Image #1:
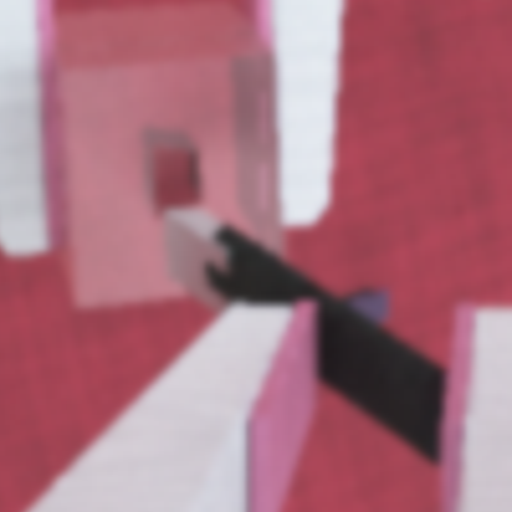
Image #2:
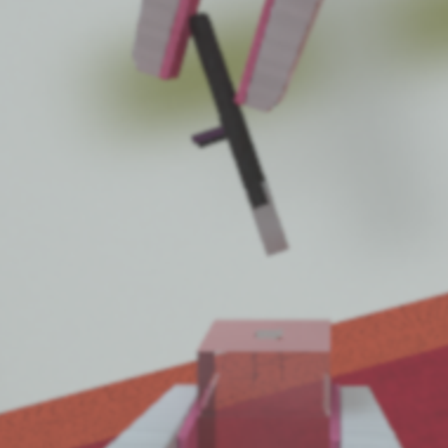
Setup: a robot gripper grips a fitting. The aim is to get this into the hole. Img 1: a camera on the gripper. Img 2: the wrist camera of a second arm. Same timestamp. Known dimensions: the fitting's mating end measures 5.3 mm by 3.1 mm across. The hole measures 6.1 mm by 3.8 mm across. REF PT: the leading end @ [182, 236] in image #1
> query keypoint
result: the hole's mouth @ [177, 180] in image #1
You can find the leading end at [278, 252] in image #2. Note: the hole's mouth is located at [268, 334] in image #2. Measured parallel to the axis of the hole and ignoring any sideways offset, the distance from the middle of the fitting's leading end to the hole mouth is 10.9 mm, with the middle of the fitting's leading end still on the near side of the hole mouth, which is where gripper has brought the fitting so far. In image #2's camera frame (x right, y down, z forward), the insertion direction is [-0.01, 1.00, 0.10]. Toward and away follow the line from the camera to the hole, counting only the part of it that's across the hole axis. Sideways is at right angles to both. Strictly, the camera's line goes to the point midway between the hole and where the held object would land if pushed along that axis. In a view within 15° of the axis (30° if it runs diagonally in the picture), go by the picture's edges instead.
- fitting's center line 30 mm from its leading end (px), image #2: [206, 43]
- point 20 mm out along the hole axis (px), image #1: [219, 254]
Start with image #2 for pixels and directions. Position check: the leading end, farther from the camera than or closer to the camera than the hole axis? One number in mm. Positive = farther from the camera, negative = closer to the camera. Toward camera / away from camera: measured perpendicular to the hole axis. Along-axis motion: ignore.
1
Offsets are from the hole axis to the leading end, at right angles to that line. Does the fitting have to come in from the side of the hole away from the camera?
Yes
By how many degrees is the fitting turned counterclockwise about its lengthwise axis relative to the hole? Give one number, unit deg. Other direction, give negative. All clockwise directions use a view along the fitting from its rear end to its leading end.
2
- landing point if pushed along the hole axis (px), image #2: [278, 332]
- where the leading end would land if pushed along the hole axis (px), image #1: [162, 197]
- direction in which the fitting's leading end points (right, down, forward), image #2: [0.33, 0.95, -0.01]
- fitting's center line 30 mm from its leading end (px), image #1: [408, 394]
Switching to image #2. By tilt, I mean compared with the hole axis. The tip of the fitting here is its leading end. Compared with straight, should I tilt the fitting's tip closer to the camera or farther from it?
Farther from the camera.
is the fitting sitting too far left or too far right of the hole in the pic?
too far right
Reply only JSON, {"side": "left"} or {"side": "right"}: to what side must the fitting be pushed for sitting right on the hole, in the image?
{"side": "left"}
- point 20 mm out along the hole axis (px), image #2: [268, 186]
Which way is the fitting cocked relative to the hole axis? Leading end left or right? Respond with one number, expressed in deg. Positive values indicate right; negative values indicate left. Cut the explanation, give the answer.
19
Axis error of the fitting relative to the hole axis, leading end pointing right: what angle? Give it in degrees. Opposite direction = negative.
19
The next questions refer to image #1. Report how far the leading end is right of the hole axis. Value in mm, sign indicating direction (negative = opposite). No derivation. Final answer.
-2
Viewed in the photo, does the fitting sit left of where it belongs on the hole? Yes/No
Yes
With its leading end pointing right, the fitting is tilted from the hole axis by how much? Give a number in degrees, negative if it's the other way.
-15
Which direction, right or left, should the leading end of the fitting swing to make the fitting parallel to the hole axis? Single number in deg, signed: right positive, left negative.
15
